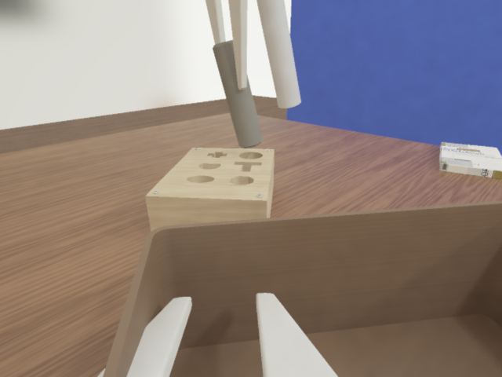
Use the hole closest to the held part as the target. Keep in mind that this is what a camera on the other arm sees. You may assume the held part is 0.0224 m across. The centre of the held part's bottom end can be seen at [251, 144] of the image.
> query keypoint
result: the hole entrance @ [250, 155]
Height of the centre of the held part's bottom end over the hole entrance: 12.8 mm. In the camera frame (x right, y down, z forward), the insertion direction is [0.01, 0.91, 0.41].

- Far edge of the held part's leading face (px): [251, 141]
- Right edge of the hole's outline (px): [262, 155]
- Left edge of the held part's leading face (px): [241, 146]
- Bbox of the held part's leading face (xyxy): [241, 140, 261, 148]
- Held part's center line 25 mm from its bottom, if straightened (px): [251, 116]
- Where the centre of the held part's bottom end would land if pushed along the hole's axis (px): [251, 157]

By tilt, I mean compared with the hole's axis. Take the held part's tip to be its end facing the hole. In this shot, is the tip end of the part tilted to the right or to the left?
It's tilted to the right.

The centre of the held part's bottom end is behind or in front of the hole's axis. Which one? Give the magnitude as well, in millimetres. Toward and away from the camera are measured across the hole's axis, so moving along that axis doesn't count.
Unclear from this view: somewhere between 16 mm in front and 3 mm in front. A closer look or another angle would help.
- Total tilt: 14°
